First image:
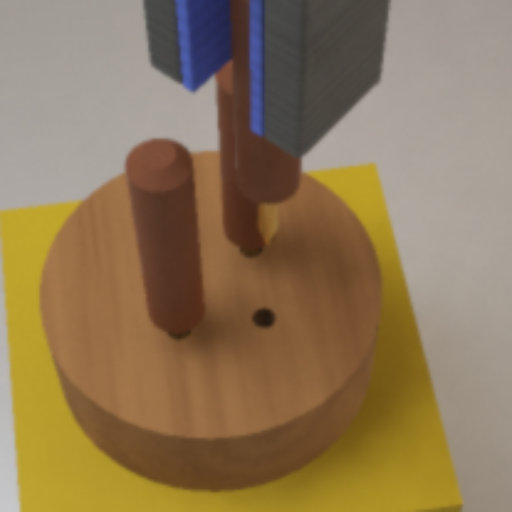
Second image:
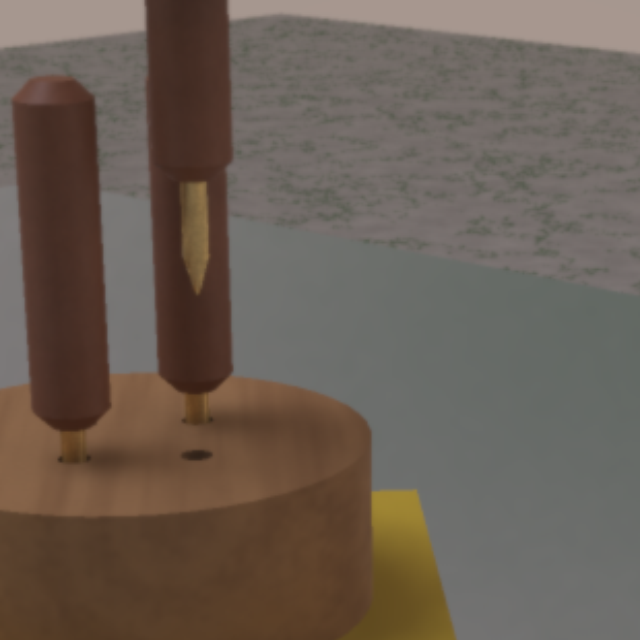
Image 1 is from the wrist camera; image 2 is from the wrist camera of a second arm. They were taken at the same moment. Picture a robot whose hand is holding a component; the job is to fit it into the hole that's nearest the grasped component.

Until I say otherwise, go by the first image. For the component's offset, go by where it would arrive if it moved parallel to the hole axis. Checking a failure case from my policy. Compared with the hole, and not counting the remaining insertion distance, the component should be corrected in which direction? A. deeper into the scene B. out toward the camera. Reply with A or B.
B

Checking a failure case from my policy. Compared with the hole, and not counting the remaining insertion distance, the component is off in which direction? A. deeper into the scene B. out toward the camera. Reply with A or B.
A
